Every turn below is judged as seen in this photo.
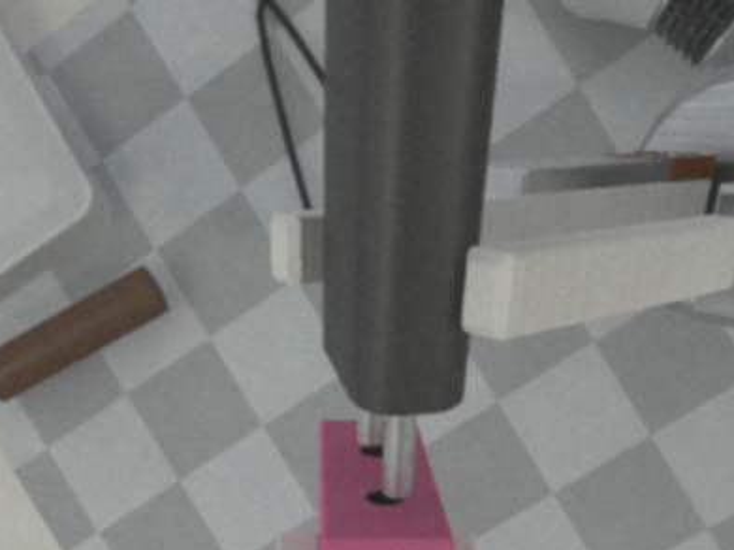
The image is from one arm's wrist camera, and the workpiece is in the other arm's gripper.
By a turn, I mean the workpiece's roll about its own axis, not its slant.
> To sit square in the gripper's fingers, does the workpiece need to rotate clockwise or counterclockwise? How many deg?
28° counterclockwise
